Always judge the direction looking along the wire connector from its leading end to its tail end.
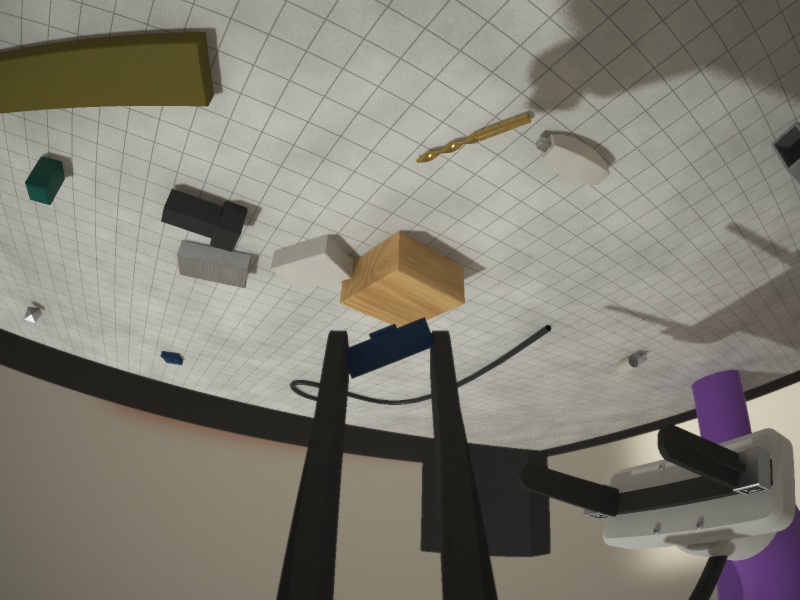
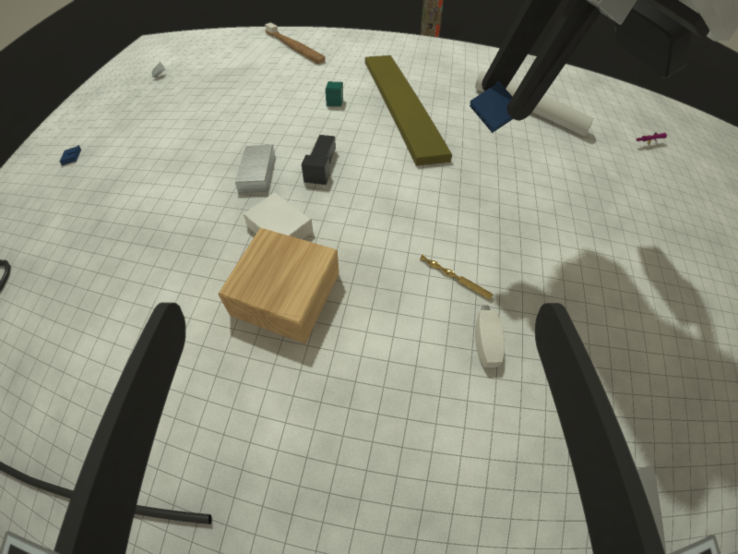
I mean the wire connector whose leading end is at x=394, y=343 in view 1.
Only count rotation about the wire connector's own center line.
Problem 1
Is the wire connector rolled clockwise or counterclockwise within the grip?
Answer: Clockwise
